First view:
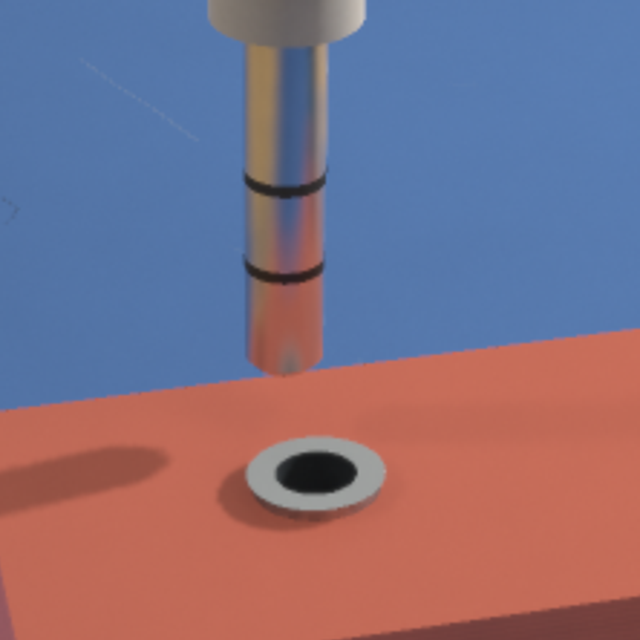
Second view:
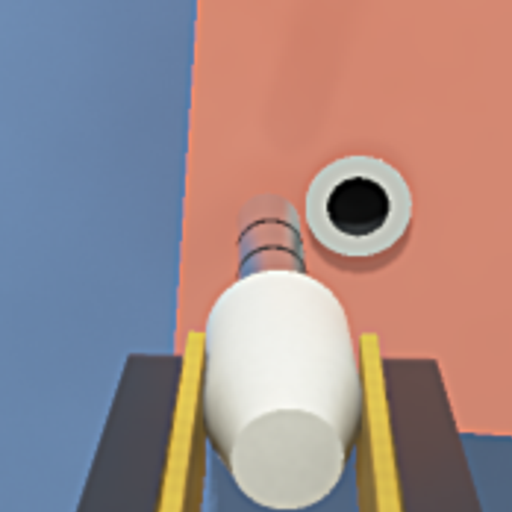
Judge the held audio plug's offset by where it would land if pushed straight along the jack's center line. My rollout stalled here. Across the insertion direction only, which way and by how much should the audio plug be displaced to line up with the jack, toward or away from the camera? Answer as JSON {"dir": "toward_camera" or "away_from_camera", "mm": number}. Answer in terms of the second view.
{"dir": "away_from_camera", "mm": 1}
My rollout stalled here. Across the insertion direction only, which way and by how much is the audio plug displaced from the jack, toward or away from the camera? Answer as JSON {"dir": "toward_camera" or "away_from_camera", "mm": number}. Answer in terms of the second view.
{"dir": "toward_camera", "mm": 1}
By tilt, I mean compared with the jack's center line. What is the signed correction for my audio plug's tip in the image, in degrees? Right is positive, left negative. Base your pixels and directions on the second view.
3°
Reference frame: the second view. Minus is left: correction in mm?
9 mm
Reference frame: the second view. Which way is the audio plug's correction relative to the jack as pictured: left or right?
Right
